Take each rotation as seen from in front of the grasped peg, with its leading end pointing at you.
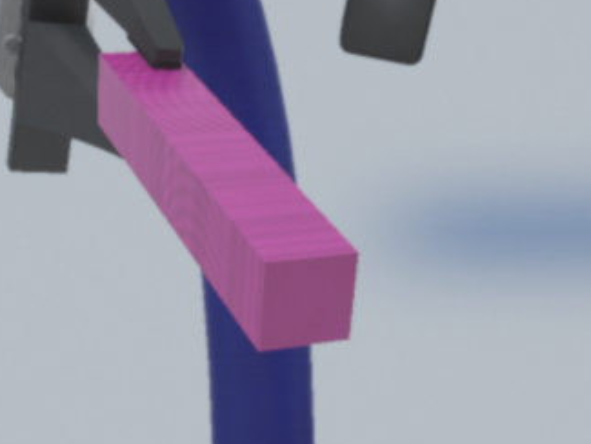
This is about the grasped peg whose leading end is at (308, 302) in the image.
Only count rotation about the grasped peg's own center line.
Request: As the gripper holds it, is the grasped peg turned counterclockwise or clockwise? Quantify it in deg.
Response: counterclockwise, 7 degrees
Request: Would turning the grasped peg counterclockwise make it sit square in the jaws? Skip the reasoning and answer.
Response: no
